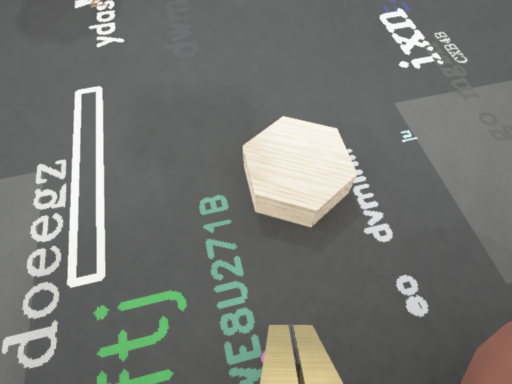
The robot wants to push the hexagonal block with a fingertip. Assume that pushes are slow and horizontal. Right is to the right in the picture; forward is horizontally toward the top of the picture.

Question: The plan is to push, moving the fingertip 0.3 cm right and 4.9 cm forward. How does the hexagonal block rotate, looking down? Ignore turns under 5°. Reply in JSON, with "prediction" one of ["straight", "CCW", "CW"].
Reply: {"prediction": "straight"}
